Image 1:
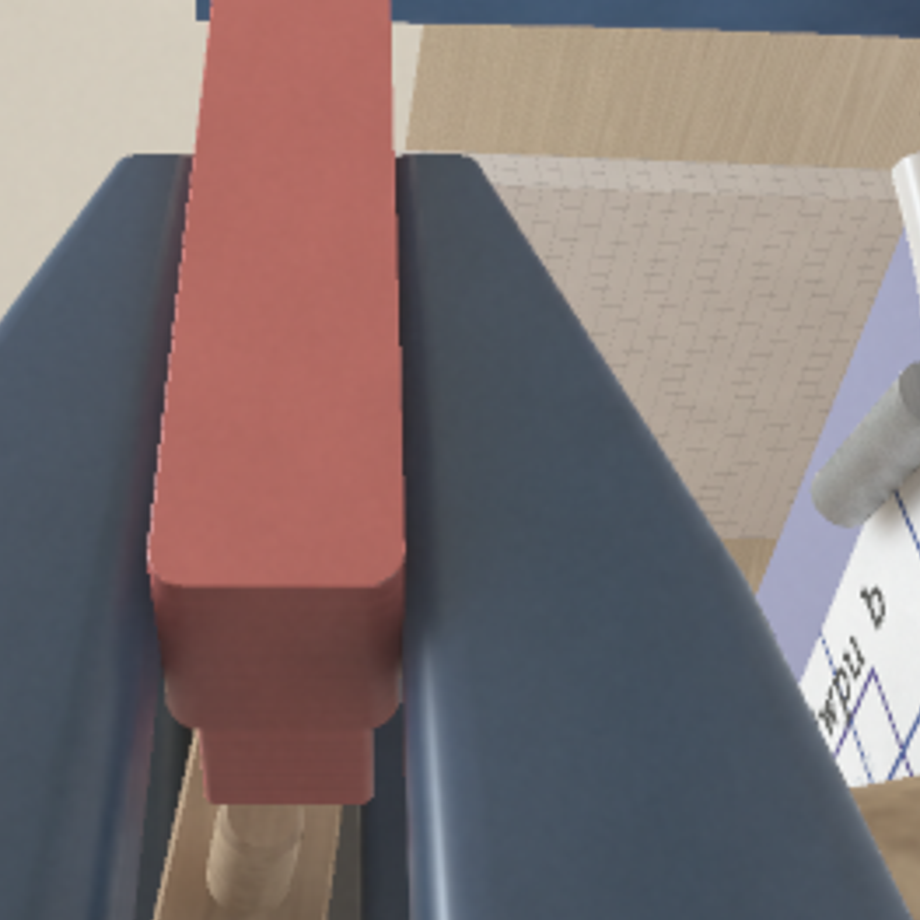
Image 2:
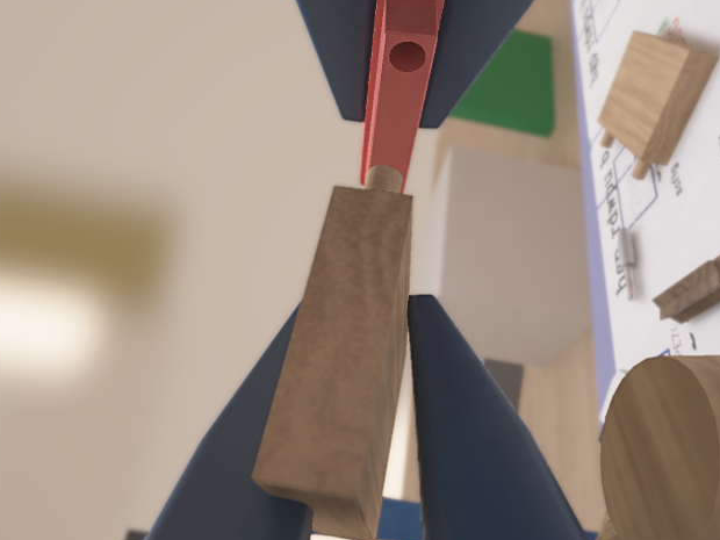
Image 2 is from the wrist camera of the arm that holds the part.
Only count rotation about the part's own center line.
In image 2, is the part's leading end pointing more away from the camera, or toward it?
away
